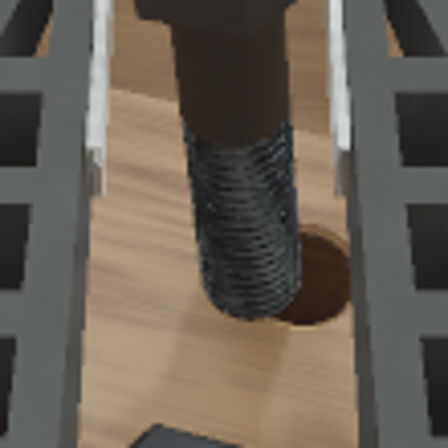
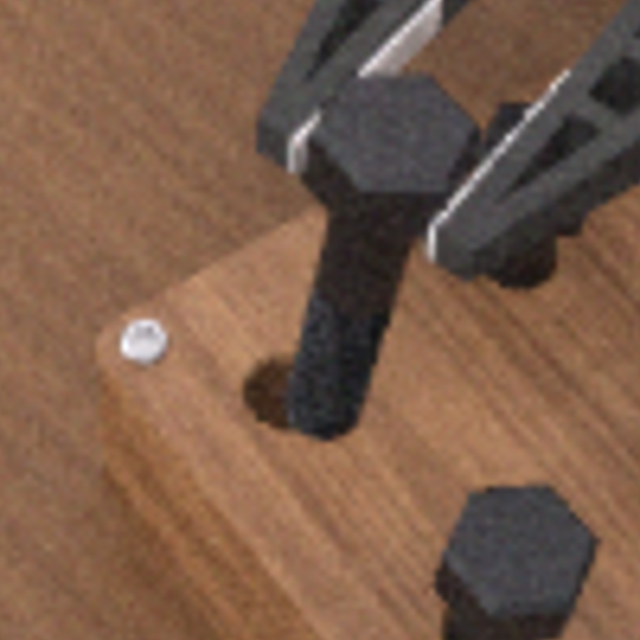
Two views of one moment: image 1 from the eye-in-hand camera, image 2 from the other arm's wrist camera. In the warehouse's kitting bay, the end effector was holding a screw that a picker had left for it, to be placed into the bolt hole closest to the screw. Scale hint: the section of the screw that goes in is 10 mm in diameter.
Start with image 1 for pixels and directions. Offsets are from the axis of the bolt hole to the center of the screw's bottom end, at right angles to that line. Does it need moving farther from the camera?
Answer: Yes.
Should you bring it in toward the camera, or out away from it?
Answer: Out away from it
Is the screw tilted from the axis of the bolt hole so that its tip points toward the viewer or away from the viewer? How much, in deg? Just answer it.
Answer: 2° away
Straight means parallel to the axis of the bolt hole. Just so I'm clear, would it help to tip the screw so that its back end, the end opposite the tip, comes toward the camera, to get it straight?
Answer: No
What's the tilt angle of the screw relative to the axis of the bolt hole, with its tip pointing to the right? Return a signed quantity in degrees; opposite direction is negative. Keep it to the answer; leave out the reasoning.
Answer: 3
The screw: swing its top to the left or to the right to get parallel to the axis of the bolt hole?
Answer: Right
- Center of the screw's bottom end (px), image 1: (251, 277)
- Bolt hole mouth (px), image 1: (301, 274)
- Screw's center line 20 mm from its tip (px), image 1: (240, 157)
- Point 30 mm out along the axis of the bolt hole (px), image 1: (307, 78)
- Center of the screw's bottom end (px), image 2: (322, 408)
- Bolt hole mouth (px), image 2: (287, 392)
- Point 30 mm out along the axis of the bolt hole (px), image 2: (304, 255)
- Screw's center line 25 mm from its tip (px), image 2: (352, 299)
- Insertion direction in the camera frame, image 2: [-0.02, 0.57, 0.82]
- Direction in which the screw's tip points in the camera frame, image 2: [-0.08, 0.57, 0.82]
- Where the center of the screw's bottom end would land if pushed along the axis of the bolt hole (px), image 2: (321, 410)
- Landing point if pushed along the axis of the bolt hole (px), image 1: (251, 280)
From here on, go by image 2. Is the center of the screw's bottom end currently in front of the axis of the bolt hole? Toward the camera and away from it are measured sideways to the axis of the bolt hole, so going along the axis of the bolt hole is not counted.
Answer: Yes
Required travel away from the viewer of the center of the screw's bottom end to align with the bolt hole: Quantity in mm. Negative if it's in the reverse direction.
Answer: 1.9
